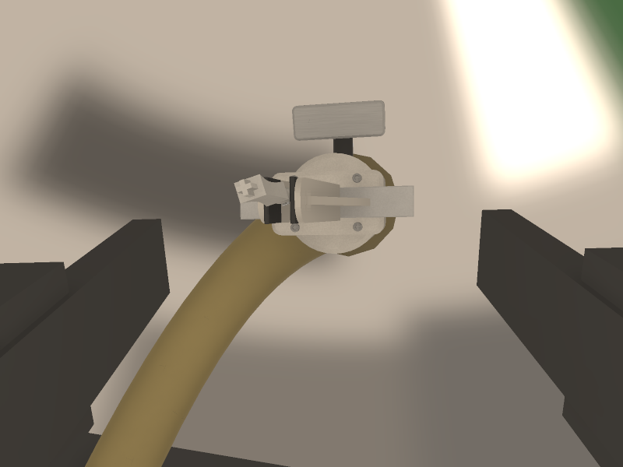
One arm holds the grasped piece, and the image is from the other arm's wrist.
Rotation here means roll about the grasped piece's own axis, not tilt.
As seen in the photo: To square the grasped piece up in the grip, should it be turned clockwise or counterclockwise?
clockwise

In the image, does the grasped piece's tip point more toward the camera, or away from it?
toward
